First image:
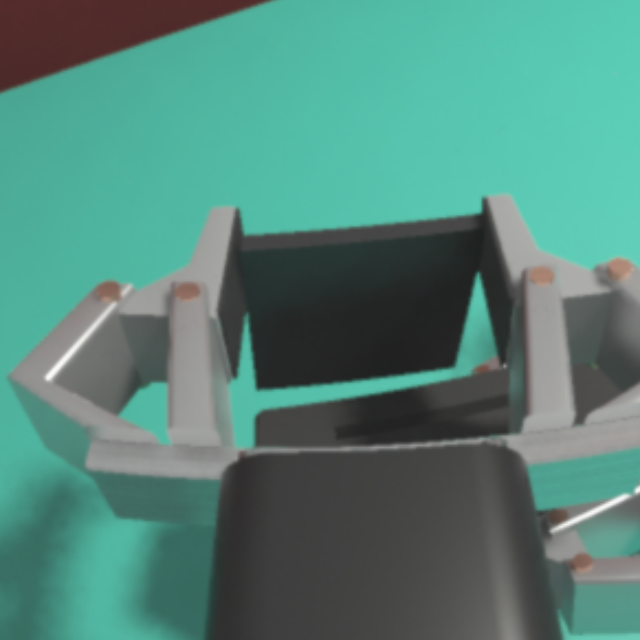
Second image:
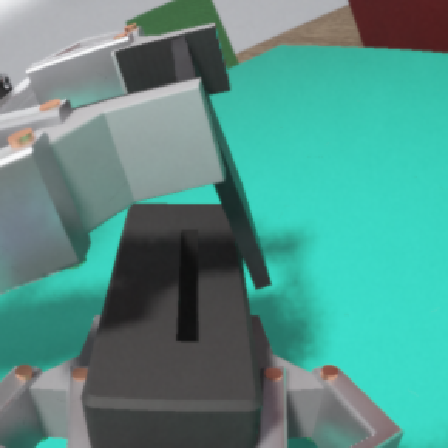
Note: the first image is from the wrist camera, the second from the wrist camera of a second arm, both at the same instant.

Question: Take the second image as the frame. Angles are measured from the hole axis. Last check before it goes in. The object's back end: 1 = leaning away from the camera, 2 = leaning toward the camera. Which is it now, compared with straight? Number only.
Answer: 2
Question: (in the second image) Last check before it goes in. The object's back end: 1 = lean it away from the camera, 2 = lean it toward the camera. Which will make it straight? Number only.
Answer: 1
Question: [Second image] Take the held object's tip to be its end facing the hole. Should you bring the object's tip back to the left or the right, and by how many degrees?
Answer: The left, 20°
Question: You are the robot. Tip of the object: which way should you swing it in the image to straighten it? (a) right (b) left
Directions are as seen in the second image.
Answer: b
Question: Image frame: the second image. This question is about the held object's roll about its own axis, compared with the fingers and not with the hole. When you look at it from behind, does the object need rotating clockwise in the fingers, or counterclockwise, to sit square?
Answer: clockwise
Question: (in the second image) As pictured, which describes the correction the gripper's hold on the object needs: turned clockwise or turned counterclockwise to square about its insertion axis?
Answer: It needs to be turned clockwise.
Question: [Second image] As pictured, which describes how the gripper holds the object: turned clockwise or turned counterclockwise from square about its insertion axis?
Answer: It's held turned counterclockwise from square.
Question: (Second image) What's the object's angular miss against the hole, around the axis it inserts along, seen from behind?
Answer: 3 degrees counterclockwise
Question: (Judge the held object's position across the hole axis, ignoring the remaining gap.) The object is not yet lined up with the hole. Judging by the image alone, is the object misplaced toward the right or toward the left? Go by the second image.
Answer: Toward the right
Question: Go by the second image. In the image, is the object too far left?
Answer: No
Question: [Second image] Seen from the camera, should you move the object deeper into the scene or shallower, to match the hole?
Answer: Shallower
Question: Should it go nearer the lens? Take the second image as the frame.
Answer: Yes
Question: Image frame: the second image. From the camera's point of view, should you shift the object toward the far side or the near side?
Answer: The near side
